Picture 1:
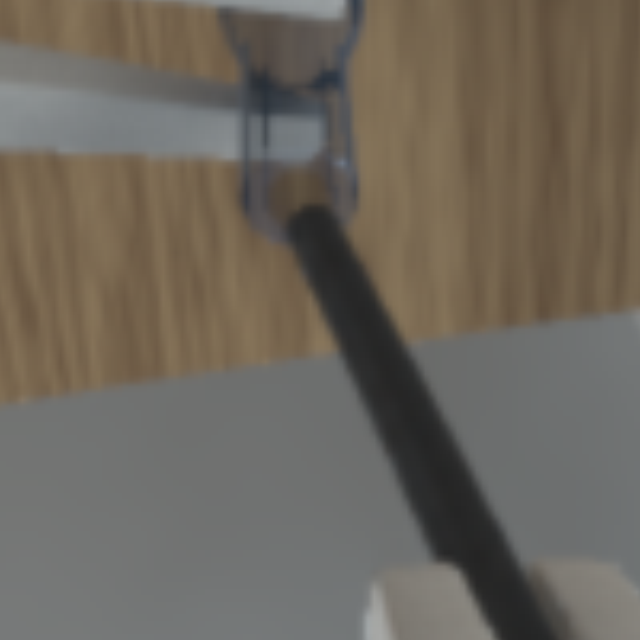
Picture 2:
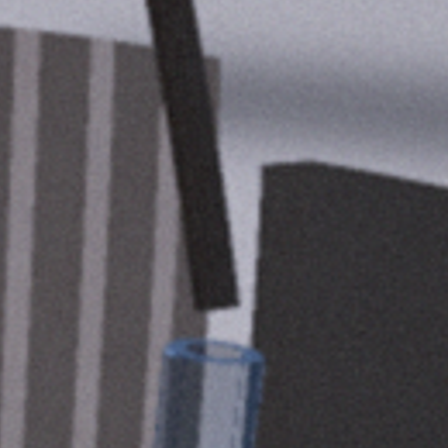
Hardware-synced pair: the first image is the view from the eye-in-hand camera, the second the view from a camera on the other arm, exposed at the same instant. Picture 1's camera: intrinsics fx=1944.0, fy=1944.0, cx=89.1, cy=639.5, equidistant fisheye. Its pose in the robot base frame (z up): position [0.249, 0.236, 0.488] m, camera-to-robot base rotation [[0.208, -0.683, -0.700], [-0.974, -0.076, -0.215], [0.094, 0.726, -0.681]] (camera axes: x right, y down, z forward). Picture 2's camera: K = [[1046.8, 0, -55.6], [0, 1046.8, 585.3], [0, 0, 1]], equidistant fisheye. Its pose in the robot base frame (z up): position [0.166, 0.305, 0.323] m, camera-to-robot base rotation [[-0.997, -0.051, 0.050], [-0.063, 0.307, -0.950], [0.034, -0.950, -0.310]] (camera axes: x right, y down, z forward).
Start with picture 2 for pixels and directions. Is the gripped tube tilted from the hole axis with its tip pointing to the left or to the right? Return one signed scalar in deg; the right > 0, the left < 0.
13
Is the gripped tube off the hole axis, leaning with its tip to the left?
no
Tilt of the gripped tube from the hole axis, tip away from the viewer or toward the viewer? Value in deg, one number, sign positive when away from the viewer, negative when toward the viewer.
-4
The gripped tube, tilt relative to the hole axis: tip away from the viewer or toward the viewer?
toward
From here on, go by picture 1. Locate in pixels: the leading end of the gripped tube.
[312, 229]
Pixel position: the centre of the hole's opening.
[300, 200]
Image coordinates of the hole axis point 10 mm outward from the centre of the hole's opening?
[302, 249]
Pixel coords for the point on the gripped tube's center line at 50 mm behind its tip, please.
[424, 455]
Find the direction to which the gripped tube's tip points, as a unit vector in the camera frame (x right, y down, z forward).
[-0.09, -0.57, 0.82]
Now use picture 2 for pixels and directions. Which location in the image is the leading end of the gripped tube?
[217, 308]
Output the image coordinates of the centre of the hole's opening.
[214, 350]
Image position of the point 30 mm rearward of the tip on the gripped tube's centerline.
[182, 74]
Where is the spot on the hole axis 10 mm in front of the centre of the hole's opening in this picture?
[222, 273]
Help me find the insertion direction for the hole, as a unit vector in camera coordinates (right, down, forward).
[-0.02, 0.89, 0.46]
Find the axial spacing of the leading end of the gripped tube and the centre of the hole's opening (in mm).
5 mm
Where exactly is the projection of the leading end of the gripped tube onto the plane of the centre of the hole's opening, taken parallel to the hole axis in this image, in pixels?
[213, 348]
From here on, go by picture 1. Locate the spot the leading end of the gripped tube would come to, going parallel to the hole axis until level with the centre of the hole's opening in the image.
[311, 203]
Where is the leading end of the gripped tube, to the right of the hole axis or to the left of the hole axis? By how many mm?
right, 1 mm
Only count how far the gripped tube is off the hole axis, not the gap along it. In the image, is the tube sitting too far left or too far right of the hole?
Right
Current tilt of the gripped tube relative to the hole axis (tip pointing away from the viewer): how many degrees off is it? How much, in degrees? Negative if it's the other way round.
9
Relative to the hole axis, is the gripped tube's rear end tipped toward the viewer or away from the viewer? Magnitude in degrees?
toward, 9 degrees
